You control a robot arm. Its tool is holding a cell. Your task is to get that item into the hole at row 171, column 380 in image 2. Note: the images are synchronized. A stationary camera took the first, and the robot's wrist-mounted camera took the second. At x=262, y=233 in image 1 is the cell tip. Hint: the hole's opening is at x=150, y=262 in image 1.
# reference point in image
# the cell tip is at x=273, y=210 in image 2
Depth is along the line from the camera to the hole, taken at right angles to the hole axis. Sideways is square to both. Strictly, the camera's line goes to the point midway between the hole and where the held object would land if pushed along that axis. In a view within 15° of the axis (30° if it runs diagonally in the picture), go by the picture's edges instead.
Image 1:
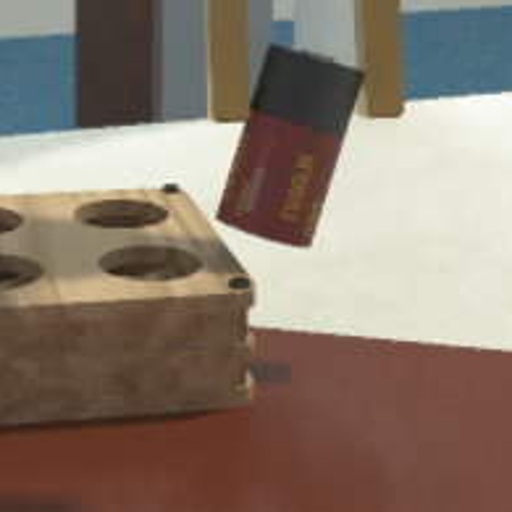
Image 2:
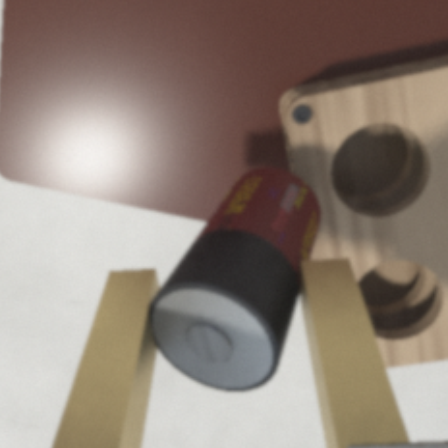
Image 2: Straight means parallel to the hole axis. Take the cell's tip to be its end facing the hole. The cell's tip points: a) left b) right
b
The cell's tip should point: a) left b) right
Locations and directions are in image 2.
a
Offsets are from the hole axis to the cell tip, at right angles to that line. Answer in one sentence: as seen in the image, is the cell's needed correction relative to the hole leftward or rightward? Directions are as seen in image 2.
Its needed correction is rightward.
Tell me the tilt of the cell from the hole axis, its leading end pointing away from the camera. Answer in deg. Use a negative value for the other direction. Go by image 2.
-1
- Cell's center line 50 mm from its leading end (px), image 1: x=307, y=88
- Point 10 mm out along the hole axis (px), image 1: x=150, y=233
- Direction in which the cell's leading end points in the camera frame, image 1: [-0.29, 0.96, 0.05]
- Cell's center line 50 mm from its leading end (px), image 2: x=225, y=308
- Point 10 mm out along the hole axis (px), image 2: x=388, y=179
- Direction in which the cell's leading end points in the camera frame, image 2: [0.33, -0.42, 0.84]
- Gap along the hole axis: 6.5 mm
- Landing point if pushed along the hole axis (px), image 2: x=272, y=203
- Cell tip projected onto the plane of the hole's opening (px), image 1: x=261, y=251
